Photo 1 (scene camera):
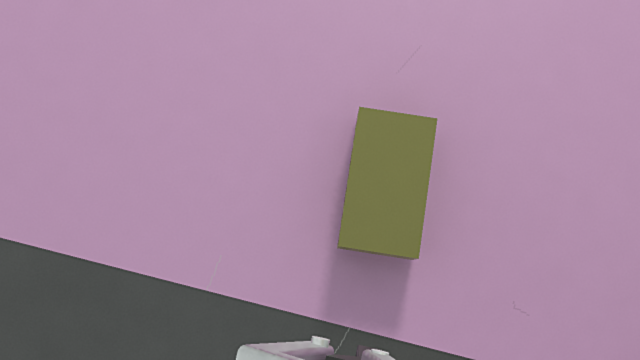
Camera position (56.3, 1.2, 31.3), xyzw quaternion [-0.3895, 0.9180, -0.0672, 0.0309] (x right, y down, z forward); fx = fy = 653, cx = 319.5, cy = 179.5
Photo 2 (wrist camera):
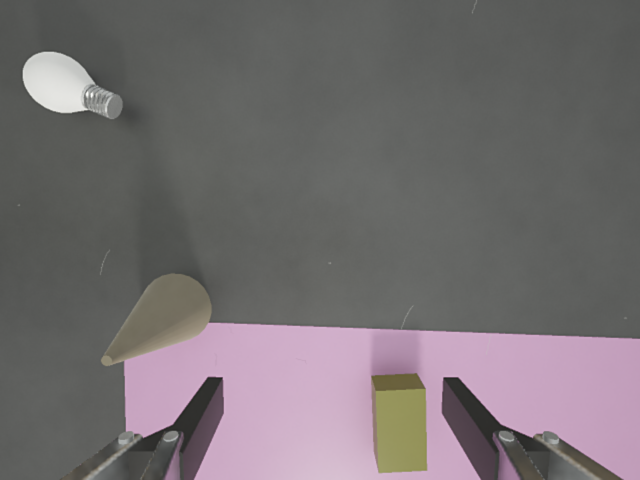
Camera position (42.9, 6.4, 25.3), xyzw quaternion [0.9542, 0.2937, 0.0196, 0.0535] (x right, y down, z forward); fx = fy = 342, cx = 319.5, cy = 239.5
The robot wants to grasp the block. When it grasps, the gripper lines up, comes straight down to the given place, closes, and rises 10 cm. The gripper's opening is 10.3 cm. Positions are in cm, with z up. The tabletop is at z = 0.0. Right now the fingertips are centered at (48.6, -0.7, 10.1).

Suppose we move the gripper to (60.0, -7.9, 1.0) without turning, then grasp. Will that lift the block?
No.

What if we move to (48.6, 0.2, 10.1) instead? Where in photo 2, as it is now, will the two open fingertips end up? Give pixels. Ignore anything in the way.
(235, 380) and (454, 380)

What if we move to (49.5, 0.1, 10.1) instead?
(248, 392) and (467, 392)

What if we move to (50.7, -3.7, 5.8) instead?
(246, 413) and (415, 413)

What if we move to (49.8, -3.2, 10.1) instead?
(217, 448) and (431, 448)
